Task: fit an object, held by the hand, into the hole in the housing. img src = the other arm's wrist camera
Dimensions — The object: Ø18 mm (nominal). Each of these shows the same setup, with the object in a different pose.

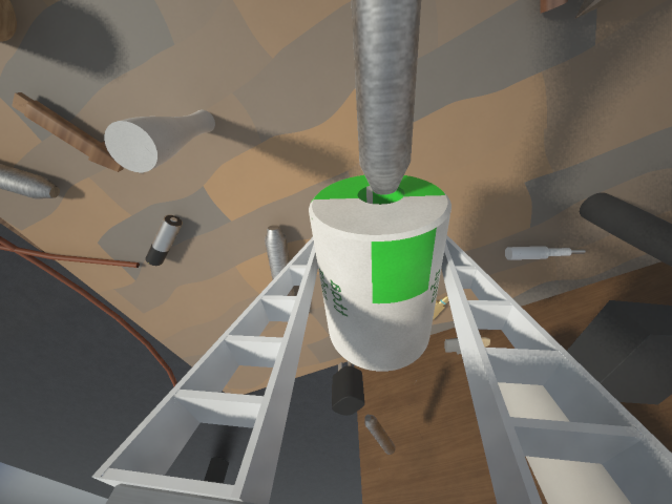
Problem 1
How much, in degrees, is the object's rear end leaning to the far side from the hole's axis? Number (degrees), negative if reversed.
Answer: -3
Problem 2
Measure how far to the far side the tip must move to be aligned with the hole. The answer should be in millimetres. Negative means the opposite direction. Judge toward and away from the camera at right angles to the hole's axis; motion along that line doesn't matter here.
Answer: 3

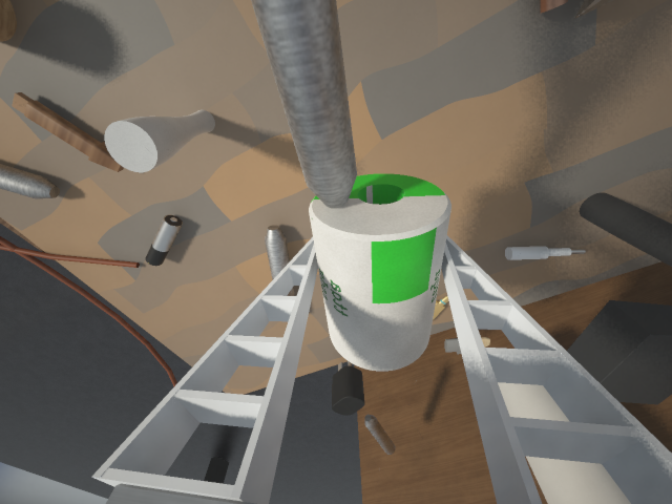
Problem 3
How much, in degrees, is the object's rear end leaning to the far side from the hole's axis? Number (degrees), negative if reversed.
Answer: -15
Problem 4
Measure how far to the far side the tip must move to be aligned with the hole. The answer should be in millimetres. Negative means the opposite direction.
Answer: 8

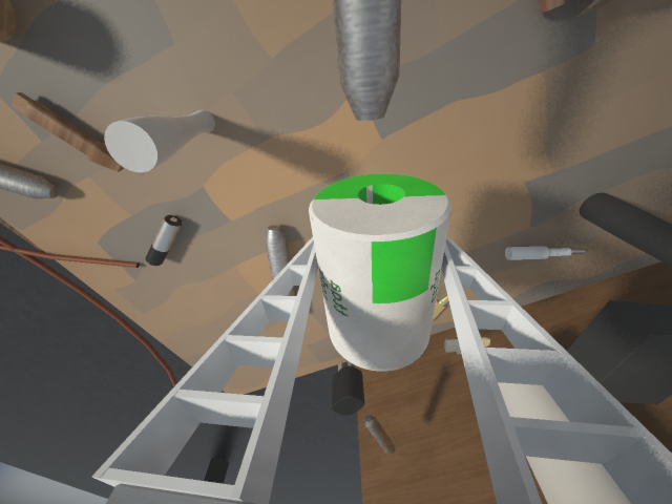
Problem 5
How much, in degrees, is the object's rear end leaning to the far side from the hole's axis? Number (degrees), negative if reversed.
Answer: 1
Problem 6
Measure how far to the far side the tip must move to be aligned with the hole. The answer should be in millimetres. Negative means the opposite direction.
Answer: 5

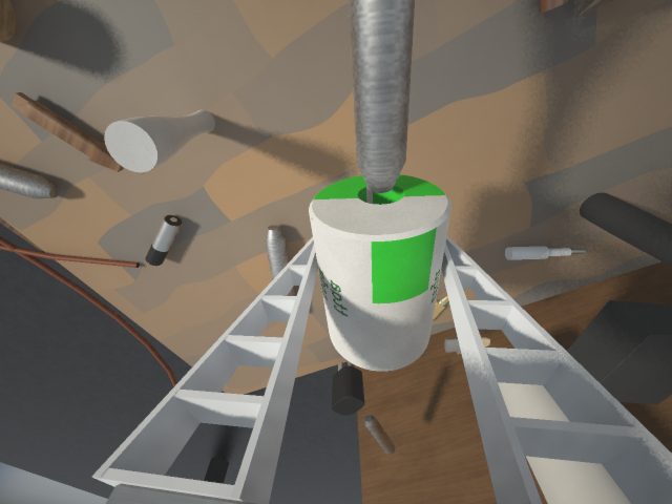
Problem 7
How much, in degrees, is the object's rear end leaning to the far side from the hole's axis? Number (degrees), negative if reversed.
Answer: 0
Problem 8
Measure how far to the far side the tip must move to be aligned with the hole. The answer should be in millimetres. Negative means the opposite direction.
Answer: 0

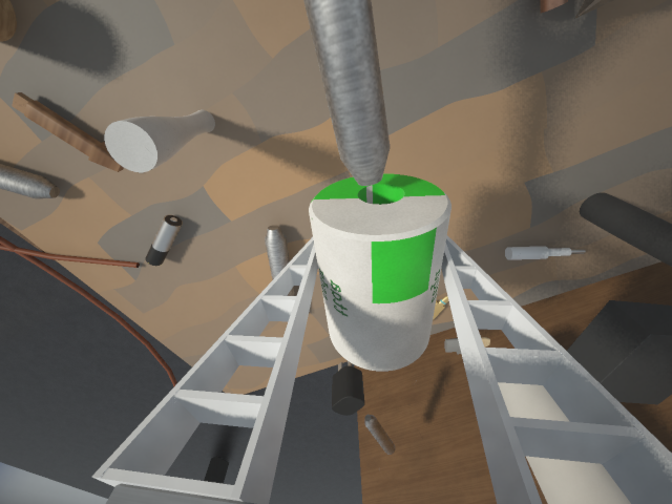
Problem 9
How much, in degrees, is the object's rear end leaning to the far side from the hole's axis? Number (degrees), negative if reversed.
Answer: 1
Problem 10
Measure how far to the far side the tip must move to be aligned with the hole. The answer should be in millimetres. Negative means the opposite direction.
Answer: 2
